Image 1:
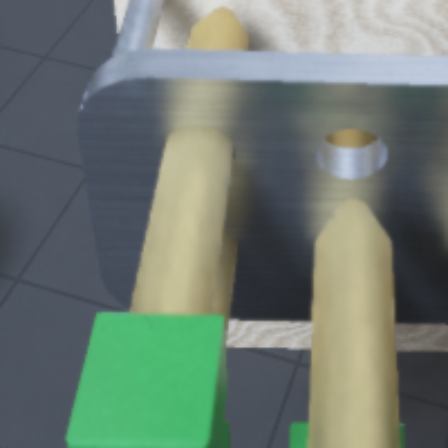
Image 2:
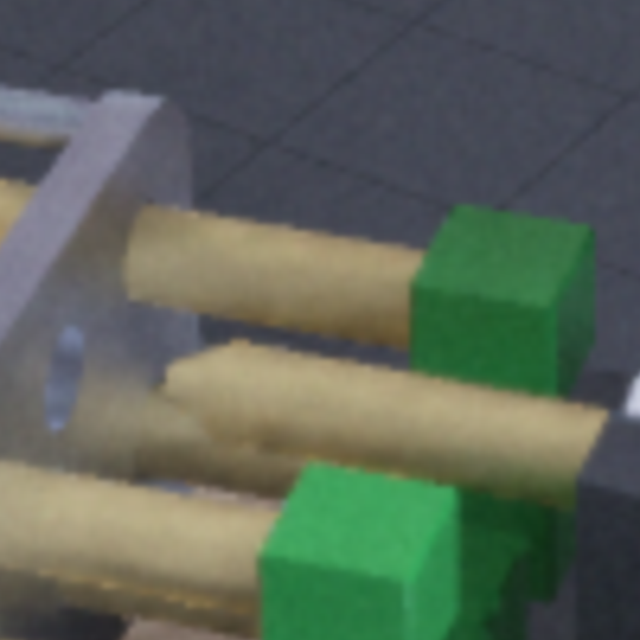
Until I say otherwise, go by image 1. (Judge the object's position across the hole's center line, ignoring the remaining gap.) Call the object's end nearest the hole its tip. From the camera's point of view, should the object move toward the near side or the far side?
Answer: Toward the far side.
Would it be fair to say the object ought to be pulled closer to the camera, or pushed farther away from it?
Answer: pushed
